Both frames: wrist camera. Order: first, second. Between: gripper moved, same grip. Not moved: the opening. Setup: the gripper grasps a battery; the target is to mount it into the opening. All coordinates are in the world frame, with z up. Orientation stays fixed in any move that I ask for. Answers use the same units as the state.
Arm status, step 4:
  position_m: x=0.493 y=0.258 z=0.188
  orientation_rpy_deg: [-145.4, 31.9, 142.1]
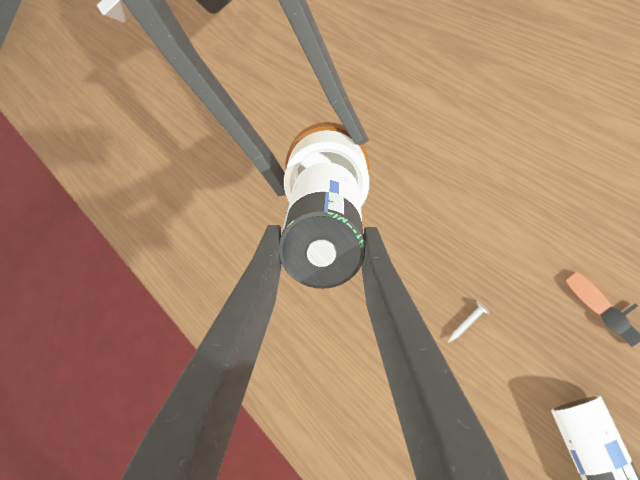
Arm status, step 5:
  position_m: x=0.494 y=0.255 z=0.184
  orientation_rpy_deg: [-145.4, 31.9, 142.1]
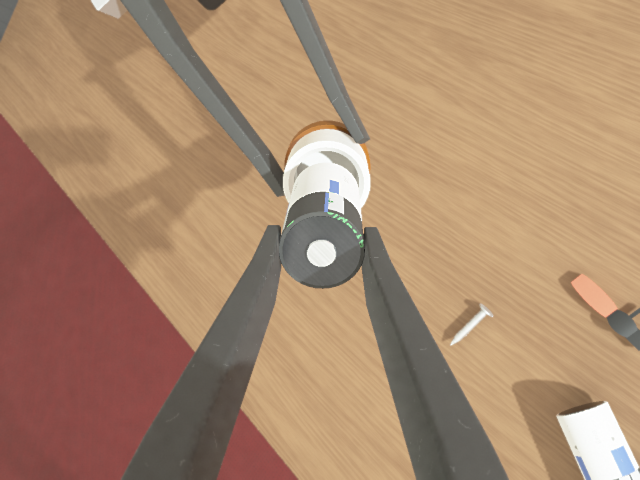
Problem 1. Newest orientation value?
[-145.4, 31.9, 142.1]
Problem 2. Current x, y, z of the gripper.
x=0.494 y=0.255 z=0.184
